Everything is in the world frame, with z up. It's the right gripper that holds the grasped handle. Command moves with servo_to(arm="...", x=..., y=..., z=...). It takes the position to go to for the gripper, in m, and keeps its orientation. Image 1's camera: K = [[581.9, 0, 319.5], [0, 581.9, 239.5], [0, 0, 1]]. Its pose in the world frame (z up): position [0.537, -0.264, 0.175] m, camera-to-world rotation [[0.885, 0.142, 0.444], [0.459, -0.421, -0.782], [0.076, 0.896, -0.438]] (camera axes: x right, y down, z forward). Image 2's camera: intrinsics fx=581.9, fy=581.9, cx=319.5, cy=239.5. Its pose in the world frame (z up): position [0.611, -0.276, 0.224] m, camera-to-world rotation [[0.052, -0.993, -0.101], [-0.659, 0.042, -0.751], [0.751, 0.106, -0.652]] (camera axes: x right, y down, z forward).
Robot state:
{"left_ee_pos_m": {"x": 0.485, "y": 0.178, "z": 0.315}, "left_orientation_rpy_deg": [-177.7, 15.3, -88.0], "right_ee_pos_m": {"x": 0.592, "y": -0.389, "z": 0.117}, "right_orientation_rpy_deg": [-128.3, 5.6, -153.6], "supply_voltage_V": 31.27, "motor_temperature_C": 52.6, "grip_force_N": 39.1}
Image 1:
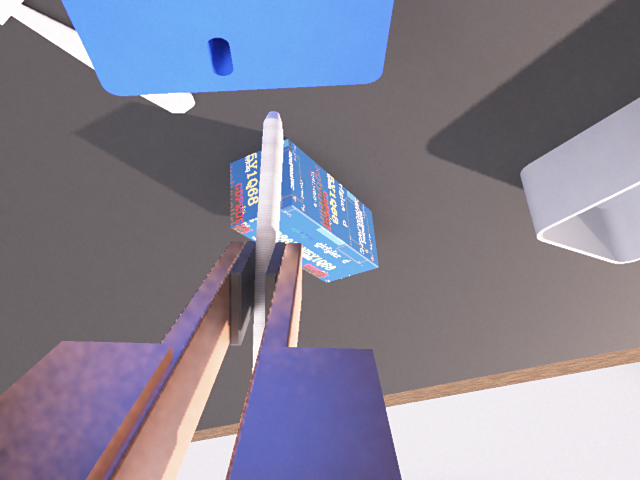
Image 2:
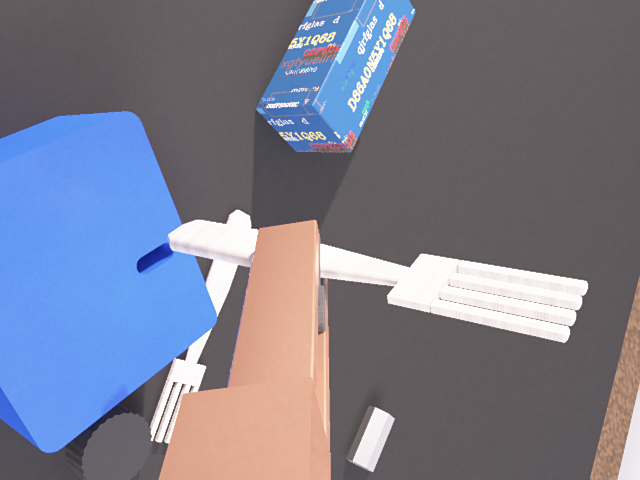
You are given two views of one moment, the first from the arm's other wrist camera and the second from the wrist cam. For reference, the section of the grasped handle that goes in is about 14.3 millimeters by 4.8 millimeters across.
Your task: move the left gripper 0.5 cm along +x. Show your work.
Now at {"x": 0.485, "y": 0.178, "z": 0.315}
Move by {"x": 0.005, "y": 0.000, "z": 0.000}
x: 0.485 + 0.005 = 0.490
y: 0.178 + 0.000 = 0.178
z: 0.315 + 0.000 = 0.315
Answer: servo_to(arm="left", x=0.490, y=0.178, z=0.315)
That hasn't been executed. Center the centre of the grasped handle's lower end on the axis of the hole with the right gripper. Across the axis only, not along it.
servo_to(arm="right", x=0.580, y=-0.399, z=0.117)
